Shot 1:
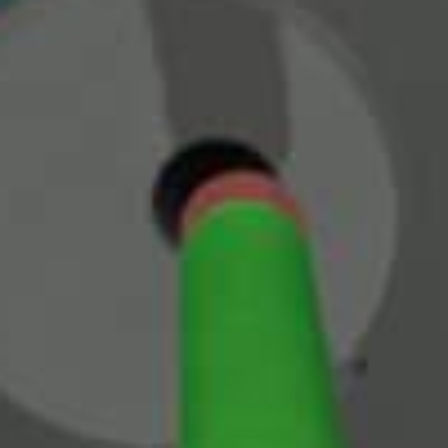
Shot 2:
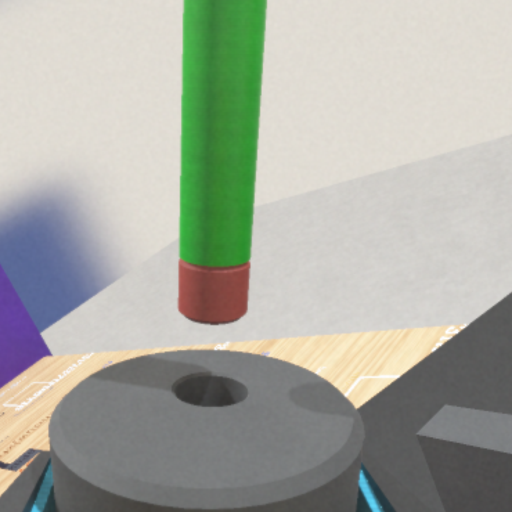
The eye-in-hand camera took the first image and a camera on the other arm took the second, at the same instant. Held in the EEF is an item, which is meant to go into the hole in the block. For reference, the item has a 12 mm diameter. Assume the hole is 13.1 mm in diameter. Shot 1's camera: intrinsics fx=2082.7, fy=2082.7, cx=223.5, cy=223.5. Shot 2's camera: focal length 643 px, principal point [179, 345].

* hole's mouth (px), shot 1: [217, 203]
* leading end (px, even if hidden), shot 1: [243, 229]
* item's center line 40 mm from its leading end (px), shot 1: [256, 392]
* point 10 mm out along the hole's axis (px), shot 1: [219, 231]
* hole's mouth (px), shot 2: [211, 388]
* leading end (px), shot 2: [212, 314]
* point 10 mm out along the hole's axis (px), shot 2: [211, 335]
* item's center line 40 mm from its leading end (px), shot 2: [222, 61]
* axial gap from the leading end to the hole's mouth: 13 mm
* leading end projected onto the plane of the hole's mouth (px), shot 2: [211, 382]
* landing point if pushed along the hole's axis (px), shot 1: [238, 193]

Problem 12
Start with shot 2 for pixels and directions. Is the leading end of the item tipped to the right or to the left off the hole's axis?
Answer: left

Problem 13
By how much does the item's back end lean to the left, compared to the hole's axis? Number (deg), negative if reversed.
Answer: -2

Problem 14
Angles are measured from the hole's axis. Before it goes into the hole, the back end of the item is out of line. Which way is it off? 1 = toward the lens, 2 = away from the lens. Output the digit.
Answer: 1

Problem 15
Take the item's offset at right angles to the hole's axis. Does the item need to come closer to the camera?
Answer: Yes.

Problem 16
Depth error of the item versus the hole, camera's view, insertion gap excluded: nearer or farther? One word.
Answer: farther

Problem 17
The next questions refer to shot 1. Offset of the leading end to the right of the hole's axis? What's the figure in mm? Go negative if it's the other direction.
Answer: +2

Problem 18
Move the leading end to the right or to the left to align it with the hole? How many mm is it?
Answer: left, 2 mm
